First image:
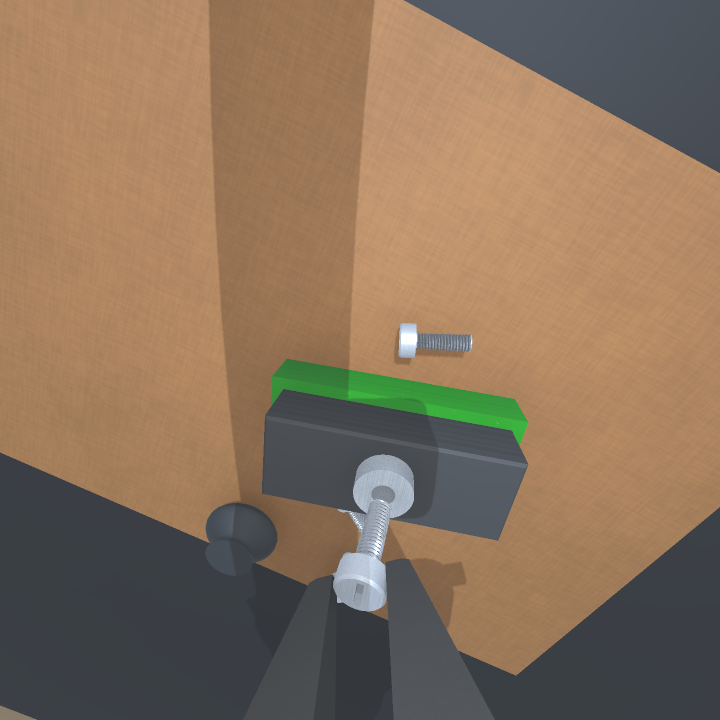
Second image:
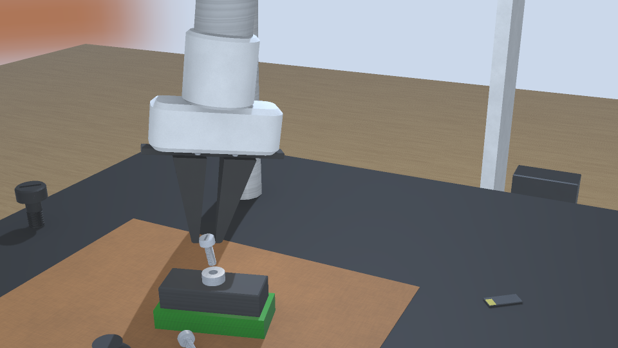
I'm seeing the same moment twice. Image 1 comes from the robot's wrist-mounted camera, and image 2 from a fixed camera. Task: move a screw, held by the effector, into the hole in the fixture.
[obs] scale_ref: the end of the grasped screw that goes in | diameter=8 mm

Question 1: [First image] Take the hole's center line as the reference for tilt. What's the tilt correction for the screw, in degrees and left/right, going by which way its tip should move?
7.4° left
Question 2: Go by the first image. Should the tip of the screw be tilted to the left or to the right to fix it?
The tip should be tilted to the left.
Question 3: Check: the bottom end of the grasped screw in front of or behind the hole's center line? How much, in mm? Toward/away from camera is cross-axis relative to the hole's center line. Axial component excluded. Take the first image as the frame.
2.0 mm in front
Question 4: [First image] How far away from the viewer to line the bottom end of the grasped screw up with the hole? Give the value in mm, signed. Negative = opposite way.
2.0
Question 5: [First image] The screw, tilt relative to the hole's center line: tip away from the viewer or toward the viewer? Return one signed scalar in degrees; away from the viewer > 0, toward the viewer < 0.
-4.8
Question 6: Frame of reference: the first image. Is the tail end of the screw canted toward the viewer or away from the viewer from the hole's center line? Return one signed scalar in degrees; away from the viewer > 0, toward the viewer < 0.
4.8
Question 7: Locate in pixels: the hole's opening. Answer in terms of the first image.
(383, 495)
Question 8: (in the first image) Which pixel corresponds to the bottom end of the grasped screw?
(380, 507)
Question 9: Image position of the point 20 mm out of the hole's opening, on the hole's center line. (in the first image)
(379, 540)
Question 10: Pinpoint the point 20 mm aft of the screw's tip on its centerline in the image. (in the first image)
(367, 560)
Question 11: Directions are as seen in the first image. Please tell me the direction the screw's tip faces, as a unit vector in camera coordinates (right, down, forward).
[0.25, -0.43, 0.87]
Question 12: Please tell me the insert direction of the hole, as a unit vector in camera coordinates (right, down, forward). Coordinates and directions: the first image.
[0.12, -0.37, 0.92]
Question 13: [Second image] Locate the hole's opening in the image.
(213, 272)
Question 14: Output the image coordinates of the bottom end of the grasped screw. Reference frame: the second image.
(212, 263)
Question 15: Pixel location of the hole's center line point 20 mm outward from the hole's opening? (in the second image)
(212, 254)
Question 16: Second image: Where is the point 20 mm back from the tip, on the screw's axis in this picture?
(208, 246)
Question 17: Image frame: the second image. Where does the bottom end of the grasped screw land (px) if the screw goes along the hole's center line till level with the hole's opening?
(213, 271)
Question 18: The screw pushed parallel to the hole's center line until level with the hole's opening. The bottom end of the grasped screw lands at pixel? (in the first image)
(382, 490)
